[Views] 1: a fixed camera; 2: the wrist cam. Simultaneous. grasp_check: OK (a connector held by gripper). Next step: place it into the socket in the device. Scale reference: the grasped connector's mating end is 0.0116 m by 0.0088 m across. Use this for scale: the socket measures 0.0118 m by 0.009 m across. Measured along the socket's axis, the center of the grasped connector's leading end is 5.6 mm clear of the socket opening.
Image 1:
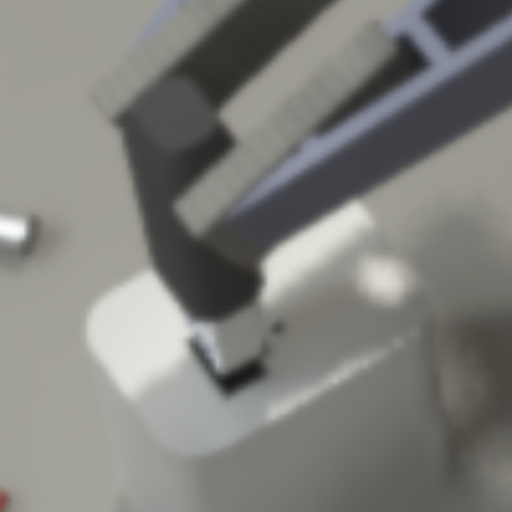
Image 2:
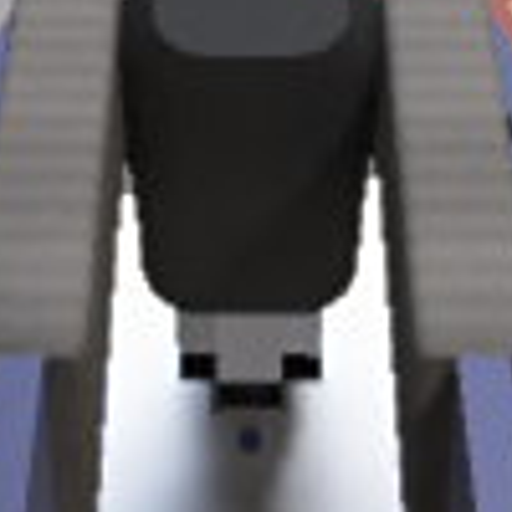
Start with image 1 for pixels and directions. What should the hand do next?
It's lined up and straight, so slide it straight in.
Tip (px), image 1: (222, 335)
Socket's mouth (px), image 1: (226, 357)
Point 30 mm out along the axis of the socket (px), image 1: (201, 234)
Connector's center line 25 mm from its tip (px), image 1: (200, 232)
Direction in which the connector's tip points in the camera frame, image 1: [-0.03, 0.70, 0.71]
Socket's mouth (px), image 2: (249, 340)
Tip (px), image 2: (249, 316)
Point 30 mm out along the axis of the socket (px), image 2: (249, 187)
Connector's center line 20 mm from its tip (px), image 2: (249, 211)
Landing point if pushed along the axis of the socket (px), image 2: (249, 341)
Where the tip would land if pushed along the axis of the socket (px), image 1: (227, 358)

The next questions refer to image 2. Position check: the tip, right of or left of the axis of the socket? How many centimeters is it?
0.01 cm left
